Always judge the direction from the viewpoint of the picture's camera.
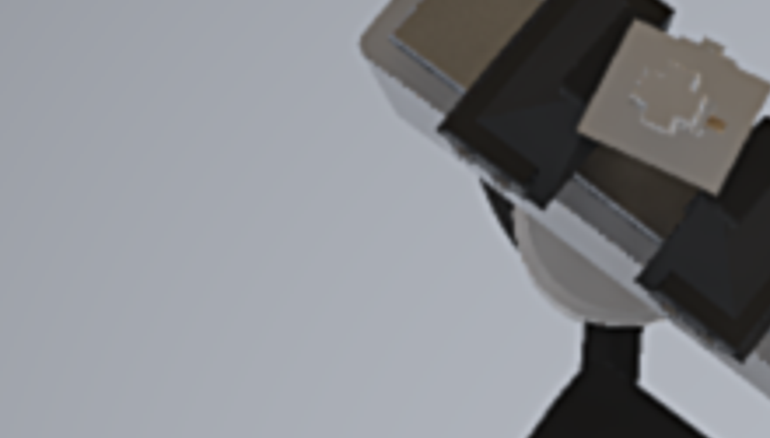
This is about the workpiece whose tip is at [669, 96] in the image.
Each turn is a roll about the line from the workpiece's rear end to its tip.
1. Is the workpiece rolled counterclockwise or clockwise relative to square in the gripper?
Counterclockwise

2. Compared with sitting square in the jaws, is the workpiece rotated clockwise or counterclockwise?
Counterclockwise
